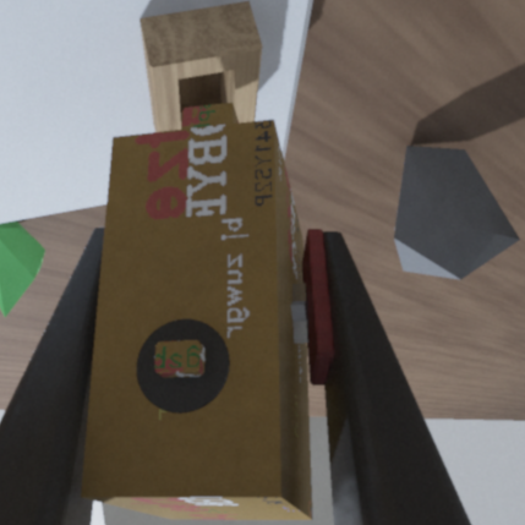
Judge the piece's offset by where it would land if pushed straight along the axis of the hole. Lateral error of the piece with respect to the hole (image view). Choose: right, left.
Right
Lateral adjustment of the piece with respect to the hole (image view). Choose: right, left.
Left
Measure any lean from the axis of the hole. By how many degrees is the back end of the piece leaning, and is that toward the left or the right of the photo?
13°, toward the left.
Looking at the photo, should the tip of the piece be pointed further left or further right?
It should be pointed further left.
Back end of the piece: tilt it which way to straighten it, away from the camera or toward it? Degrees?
Away from the camera, 2°
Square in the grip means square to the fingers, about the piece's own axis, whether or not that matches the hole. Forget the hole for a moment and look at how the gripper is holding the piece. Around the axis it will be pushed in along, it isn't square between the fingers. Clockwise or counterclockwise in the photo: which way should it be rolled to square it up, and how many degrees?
clockwise, 13 degrees
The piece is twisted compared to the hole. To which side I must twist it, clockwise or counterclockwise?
Clockwise
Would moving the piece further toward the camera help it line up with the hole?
No
